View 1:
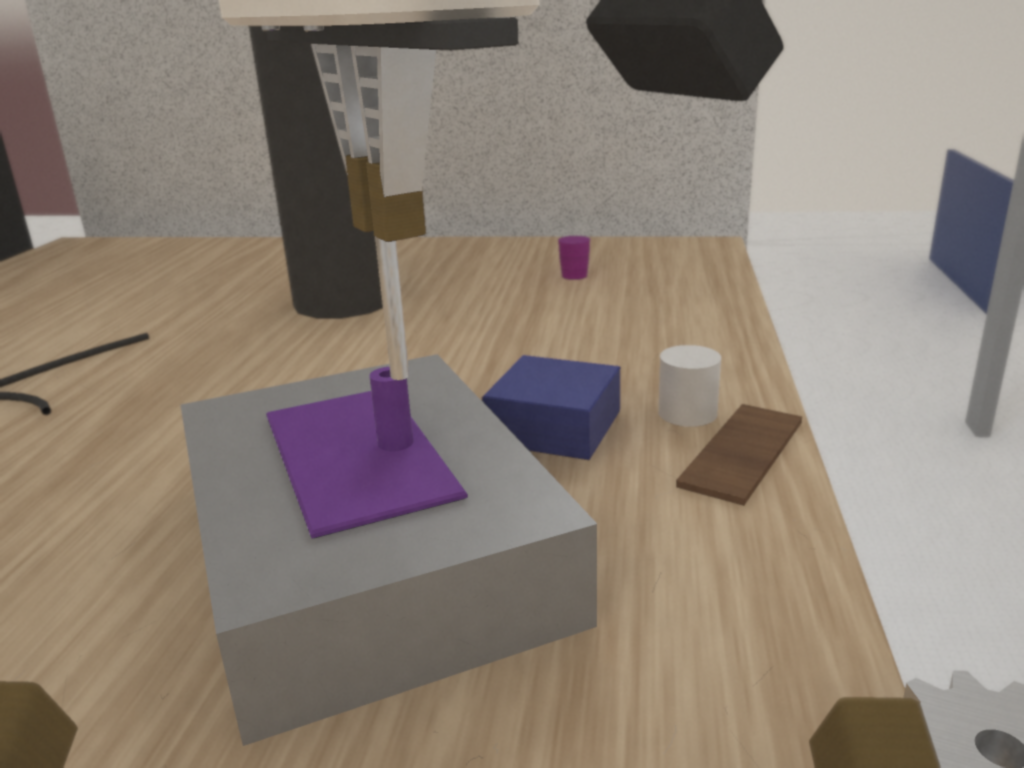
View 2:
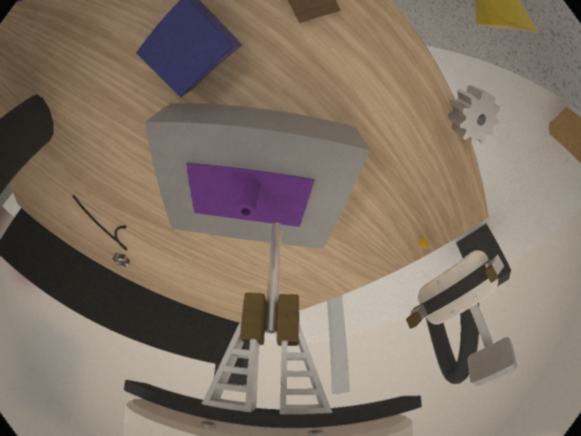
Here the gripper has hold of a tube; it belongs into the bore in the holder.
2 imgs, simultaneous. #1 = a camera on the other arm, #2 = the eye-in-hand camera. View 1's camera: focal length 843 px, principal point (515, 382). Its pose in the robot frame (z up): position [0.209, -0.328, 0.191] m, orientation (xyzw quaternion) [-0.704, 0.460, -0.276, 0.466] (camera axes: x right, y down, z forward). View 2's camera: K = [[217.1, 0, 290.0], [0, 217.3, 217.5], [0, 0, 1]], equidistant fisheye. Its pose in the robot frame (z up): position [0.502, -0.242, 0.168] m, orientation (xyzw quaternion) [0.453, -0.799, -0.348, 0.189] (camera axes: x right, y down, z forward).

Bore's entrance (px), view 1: (387, 373)
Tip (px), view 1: (400, 375)
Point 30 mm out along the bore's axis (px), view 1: (378, 293)
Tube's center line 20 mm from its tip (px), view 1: (394, 318)
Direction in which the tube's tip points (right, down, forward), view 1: [0.04, 0.91, 0.41]
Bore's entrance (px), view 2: (245, 212)
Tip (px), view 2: (277, 225)
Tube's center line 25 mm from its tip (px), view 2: (274, 260)
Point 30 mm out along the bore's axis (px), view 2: (237, 250)
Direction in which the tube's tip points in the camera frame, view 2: [0.01, -0.73, 0.69]
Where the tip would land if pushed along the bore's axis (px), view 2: (277, 217)
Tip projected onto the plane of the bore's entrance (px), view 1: (402, 396)
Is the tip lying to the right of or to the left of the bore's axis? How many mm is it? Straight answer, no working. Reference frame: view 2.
Right, 21 mm
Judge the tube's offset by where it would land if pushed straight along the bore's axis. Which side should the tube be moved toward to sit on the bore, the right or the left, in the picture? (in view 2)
left
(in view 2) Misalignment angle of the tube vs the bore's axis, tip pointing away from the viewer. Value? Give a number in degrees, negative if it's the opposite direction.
0
